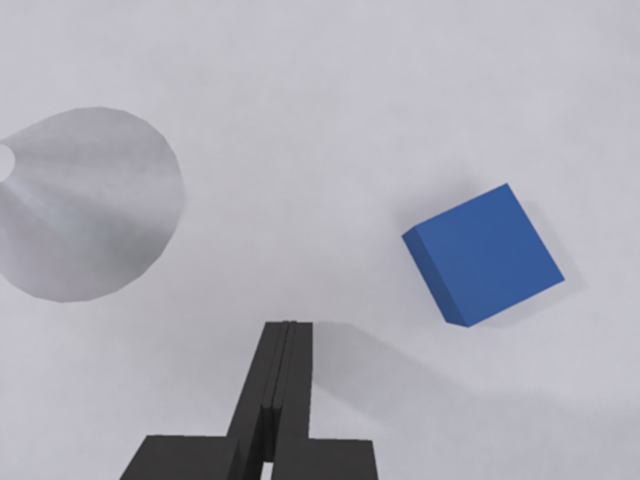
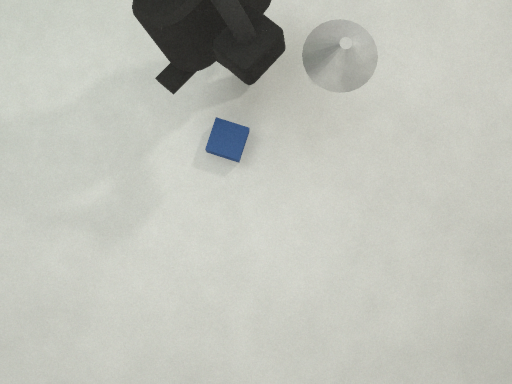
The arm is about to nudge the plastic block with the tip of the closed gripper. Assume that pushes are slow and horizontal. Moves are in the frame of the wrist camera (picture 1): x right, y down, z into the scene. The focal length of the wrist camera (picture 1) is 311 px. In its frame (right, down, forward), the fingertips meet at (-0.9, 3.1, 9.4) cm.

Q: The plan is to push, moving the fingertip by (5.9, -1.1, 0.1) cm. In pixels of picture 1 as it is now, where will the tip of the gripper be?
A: (484, 305)

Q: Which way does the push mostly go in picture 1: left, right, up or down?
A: right

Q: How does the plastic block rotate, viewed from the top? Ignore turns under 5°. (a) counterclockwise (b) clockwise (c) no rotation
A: a
